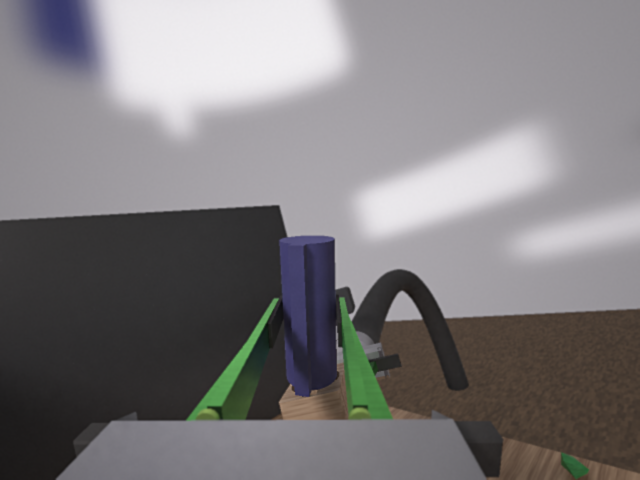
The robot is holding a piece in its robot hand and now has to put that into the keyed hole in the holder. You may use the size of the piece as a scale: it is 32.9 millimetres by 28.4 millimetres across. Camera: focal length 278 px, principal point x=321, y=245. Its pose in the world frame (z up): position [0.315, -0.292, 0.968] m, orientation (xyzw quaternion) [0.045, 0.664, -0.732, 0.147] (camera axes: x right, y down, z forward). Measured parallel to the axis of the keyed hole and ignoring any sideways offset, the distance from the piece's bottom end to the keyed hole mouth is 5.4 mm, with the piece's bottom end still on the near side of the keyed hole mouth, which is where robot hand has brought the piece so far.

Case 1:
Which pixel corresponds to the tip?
x=311, y=373
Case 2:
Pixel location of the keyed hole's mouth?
x=315, y=380
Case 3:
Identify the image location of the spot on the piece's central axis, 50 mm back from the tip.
x=308, y=288
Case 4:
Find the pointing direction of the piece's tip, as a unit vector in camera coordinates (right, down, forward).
[0.03, 0.98, 0.18]
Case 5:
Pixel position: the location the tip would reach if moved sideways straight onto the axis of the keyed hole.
x=313, y=370
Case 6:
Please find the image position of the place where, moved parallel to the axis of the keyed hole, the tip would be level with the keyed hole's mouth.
x=314, y=382
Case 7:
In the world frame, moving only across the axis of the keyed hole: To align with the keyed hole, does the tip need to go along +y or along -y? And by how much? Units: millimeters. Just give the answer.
-y, 3.2 mm
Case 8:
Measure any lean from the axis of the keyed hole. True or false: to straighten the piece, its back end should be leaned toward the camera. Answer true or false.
false
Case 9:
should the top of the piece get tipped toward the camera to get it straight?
no
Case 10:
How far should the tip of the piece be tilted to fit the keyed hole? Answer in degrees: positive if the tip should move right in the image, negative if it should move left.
+11°
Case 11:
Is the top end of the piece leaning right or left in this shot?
Right.
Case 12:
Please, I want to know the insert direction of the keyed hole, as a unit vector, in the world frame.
[0.00, 0.00, -1.00]
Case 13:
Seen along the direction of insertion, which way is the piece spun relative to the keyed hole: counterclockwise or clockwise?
It's spun clockwise.
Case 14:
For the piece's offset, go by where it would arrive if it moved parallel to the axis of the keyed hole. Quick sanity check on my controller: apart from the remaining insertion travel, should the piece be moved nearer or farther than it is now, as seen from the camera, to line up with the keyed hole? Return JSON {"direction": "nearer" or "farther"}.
{"direction": "farther"}
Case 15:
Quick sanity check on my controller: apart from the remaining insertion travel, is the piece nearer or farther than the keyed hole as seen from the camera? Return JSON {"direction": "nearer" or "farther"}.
{"direction": "nearer"}
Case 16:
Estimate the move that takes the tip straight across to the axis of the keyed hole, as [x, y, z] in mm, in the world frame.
[-0.1, -3.2, 0.0]
